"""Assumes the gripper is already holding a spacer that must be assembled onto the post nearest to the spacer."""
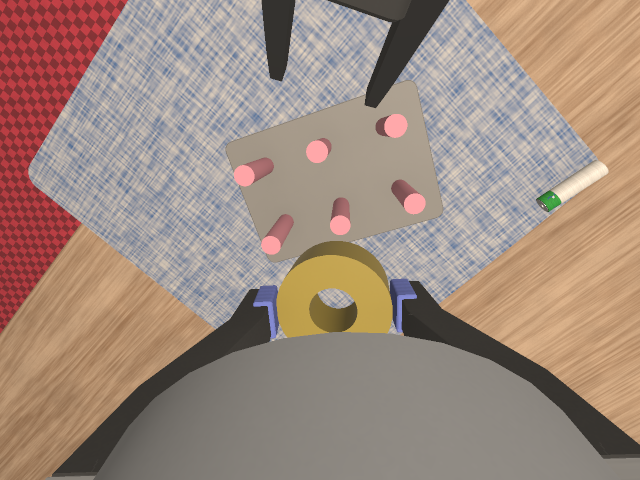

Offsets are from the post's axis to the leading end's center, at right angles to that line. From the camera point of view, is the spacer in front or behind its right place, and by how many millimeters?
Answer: Behind, 4 mm
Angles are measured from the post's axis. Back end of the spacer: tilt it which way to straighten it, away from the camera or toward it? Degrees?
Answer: Away from the camera, 3.9°
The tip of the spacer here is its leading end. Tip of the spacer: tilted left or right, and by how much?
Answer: Right by 3.7°
